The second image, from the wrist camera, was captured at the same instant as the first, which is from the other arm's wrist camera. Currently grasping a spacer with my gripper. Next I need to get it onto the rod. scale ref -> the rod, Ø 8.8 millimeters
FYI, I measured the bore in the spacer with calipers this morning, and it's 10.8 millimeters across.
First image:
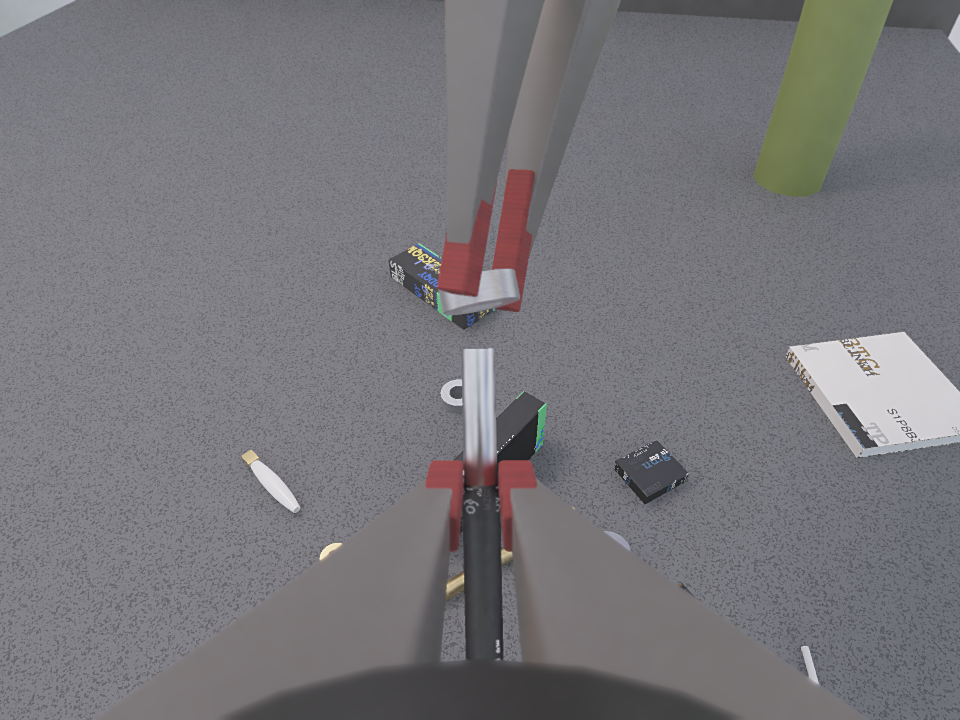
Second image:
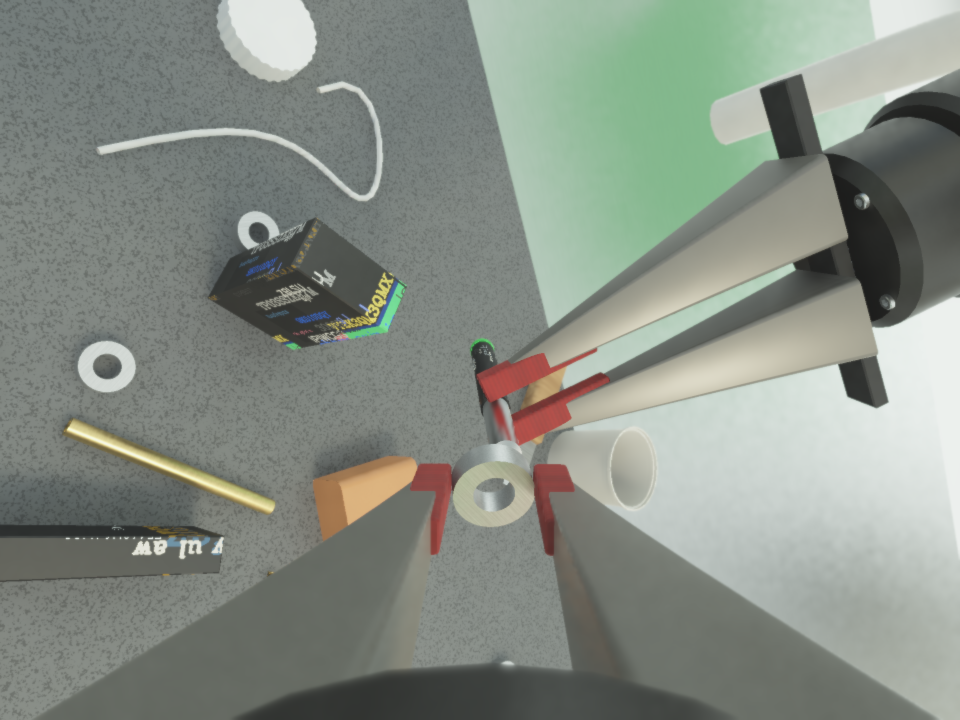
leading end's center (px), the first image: x=481, y=307
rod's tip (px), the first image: x=477, y=349
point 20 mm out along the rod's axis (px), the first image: x=476, y=272
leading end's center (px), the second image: x=490, y=476
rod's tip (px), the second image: x=506, y=454
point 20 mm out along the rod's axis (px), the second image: x=514, y=488
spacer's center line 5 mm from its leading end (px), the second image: x=493, y=488
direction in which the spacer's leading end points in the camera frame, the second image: [-0.10, -0.46, 0.88]
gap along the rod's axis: 11.2 mm
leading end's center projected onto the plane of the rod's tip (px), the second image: x=487, y=458
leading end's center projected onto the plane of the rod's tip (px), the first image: x=482, y=348
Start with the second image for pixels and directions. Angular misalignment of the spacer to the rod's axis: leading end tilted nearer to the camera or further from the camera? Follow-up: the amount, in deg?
nearer, 11 deg
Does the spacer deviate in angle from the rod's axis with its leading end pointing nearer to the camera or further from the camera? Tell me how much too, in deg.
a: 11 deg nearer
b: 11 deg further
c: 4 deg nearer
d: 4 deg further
a
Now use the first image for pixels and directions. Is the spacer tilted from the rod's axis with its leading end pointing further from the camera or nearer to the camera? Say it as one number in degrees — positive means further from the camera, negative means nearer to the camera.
-2
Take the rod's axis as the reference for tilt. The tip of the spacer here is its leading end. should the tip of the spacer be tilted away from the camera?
yes
